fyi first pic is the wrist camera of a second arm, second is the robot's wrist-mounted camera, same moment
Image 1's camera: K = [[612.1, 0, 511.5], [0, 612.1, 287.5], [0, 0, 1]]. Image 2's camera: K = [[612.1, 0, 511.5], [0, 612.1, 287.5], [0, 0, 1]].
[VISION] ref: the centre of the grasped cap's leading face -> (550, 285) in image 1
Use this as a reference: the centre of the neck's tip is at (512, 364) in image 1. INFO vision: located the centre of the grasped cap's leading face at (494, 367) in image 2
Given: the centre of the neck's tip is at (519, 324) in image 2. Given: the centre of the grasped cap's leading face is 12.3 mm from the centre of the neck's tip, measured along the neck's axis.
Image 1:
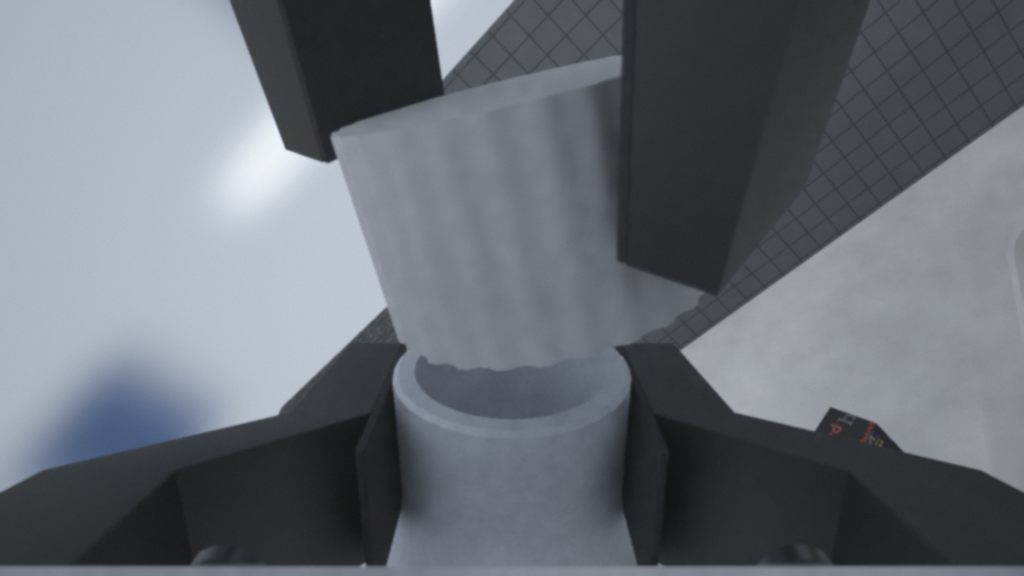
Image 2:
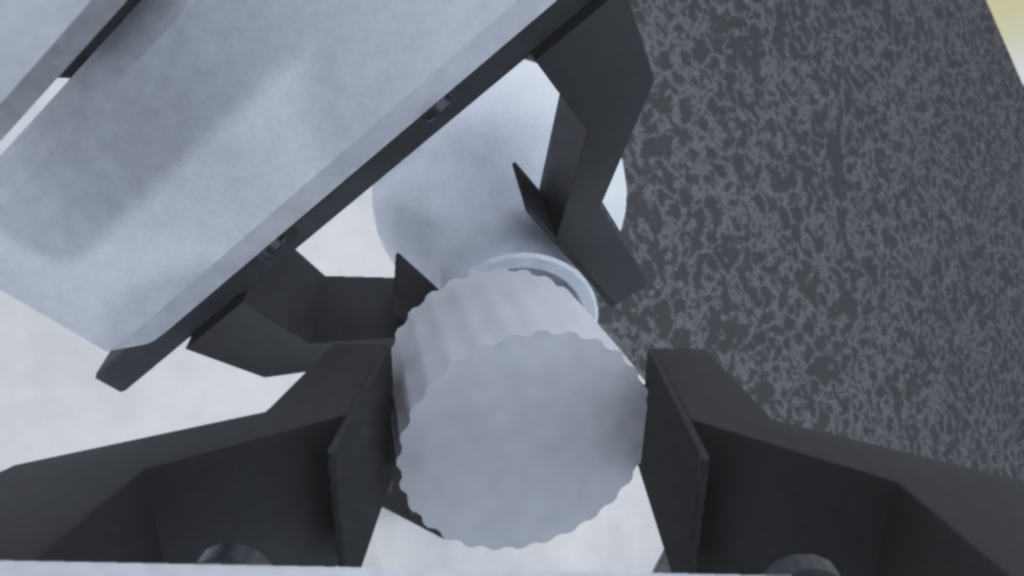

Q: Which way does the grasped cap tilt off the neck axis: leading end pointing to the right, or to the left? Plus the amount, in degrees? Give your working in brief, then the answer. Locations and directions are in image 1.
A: Leading end at (550, 285)
20 mm back along its center line: (513, 115)
If it were straight, that would be at (555, 110)
The difference has a component of 42.3 px to the left
At about 9.44 px/mm, that's 42.3 / 9.44 = 4.5 mm
Its tail end leans asin(4.5 / 20) = 13° that way, so its leading end points to the right
Final answer: Right, 13°
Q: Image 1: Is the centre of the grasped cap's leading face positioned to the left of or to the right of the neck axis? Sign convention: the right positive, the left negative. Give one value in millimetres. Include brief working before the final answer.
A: Leading end at (550, 285), neck at (512, 364)
Gap along the axis ≈ 12.3 mm
Pushed straight on, it lands at (548, 377)
Its miss has a component of 36.8 px to the right
Scale that way ≈ 7.83 px/mm
Offset = 36.8 / 7.83 = 4.7 mm
Final answer: 4.7
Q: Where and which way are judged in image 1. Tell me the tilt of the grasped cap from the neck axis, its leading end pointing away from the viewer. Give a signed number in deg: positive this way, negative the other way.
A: 1
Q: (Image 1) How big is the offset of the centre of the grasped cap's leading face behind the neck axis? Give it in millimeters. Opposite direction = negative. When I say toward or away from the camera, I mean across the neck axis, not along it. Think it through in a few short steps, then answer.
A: Image 1: leading end at (550, 285), neck at (512, 364)
Image 2: leading end at (494, 367), neck at (519, 324)
Let g be the gap along the axis, d the offset away from image 1's camera, and s the offset to the right in image 1
s ≈ 4.7 mm
In image 1 it looks 9.2 mm out along the axis: 0.88 g + 0.48 d - 0.02 s = 9.2
In image 2 it looks -5.6 mm across the axis (right is positive): 0.47 d - 0.88 s = -5.6
Solving: g = 12.3 mm, d = -3.1 mm
Final answer: -3.1
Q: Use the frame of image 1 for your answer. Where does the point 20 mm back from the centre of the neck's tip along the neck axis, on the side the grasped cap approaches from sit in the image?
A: (512, 215)
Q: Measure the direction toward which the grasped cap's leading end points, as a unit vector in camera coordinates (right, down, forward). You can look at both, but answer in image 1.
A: [0.22, 0.90, 0.36]
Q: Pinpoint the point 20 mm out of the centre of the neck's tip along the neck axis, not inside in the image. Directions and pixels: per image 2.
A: (530, 394)
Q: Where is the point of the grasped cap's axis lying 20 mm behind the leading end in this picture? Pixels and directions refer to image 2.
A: (525, 436)
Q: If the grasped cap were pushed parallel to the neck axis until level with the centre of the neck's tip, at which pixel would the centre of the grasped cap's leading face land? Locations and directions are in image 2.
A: (490, 326)
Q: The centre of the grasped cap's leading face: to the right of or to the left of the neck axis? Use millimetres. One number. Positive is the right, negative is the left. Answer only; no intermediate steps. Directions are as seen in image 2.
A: -5.6
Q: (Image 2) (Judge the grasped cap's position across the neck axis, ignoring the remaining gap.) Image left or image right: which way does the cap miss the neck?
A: Image left
